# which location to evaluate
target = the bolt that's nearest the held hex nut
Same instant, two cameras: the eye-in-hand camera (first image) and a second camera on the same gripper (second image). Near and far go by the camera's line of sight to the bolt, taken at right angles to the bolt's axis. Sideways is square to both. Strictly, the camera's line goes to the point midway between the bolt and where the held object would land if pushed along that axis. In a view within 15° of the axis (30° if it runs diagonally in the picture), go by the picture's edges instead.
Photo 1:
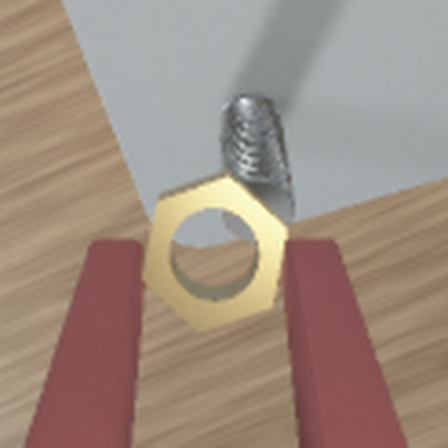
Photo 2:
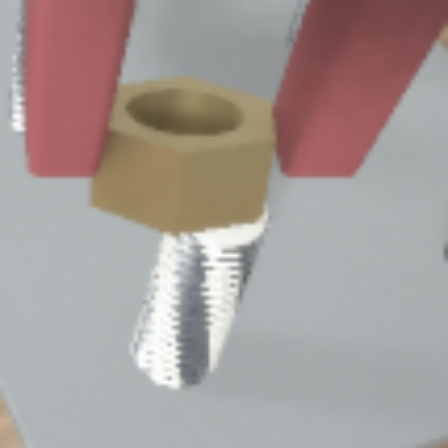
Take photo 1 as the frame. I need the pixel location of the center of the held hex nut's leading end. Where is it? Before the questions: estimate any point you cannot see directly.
[214, 241]
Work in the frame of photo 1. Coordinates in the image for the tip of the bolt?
[258, 211]
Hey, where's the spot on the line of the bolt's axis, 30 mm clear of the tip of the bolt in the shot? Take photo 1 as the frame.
[271, 366]
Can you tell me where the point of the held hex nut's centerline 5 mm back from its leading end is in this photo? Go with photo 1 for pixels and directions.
[214, 248]
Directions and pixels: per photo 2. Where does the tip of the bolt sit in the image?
[221, 211]
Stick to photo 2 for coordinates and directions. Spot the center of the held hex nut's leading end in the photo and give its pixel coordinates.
[174, 193]
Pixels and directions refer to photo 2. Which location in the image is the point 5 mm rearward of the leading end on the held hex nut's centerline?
[180, 146]
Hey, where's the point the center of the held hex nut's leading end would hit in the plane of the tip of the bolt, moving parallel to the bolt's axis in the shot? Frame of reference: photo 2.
[166, 222]
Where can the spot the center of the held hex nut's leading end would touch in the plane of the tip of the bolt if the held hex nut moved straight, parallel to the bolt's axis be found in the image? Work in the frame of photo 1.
[213, 222]
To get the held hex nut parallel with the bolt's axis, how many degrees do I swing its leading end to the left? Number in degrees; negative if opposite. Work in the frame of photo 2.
8
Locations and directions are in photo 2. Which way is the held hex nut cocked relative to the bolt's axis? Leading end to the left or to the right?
Right
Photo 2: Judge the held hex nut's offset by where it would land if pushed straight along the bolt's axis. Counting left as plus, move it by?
-5 mm
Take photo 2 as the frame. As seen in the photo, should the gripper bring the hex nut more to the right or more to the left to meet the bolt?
It should bring it more to the right.
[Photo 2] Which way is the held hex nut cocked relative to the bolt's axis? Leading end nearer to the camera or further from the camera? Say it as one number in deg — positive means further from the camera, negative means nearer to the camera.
-21
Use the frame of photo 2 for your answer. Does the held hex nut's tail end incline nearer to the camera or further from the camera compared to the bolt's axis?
Further
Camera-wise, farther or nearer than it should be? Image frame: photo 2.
Nearer
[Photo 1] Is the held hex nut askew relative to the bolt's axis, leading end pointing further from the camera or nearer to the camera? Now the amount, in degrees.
23° further
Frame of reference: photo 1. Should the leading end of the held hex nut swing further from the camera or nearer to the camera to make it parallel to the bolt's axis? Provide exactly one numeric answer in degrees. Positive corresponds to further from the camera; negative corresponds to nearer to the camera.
-23
